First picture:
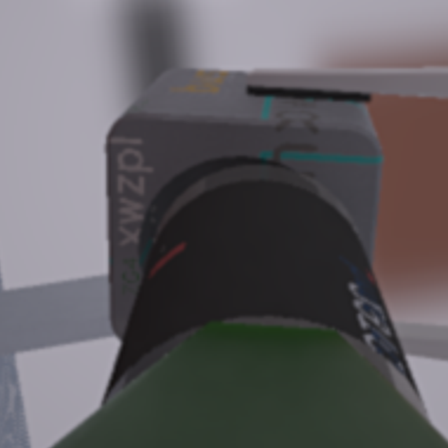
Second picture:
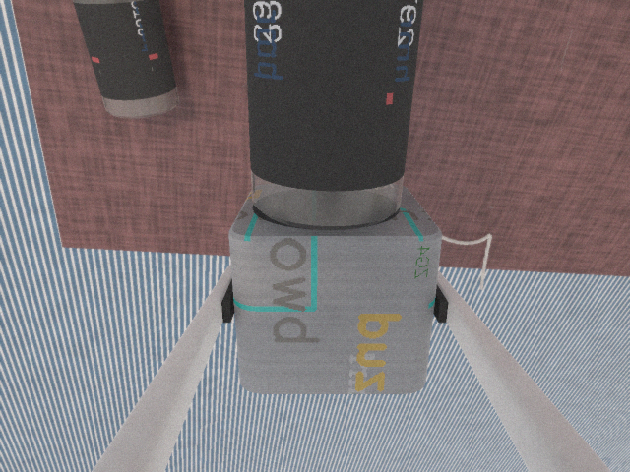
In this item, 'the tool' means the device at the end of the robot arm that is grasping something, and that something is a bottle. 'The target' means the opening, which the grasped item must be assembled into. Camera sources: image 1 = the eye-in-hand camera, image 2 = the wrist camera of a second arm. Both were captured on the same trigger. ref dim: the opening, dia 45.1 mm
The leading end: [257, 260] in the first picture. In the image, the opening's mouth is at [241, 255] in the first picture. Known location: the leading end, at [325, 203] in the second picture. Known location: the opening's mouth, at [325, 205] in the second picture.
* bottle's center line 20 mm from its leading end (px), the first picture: [258, 308]
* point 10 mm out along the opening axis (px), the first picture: [237, 278]
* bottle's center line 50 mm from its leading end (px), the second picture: [332, 18]
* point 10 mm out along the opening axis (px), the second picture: [326, 173]
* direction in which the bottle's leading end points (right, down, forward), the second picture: [-0.02, 0.91, 0.42]
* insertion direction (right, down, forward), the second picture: [0.00, 0.94, 0.35]
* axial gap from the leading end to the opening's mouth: 1.6 mm
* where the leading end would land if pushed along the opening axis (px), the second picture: [325, 208]
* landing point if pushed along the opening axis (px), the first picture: [257, 257]

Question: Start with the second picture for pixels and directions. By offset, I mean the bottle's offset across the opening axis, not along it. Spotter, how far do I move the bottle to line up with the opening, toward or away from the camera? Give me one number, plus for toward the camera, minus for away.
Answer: -3.4 mm

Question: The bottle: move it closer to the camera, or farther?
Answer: Farther

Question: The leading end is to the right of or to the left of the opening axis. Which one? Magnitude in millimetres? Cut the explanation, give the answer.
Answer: 0.0 mm

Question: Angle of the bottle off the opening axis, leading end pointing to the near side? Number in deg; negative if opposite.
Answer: -4

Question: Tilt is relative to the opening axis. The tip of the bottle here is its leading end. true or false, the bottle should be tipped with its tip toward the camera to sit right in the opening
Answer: true

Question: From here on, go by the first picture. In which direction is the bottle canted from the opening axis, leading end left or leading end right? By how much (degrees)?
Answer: left, 4 degrees

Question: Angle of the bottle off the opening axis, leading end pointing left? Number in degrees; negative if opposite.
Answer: 4
